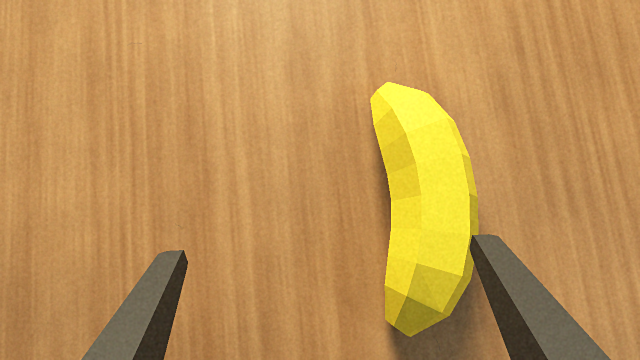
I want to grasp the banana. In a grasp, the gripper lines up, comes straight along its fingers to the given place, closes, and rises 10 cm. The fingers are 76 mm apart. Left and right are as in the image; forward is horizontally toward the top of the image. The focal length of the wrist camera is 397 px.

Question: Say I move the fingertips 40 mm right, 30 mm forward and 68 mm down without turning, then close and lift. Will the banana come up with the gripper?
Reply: Yes.

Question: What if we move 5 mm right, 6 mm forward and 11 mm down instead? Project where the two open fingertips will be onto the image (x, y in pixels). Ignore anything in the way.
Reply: (218, 236) and (474, 222)

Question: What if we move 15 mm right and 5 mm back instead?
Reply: (242, 274) and (530, 259)

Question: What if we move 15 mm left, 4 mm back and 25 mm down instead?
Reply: (166, 266) and (397, 254)

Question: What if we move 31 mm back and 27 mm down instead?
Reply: (209, 351) and (447, 339)

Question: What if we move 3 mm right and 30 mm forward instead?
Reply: (202, 146) and (474, 131)

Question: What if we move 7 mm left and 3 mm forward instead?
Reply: (161, 244) and (444, 229)
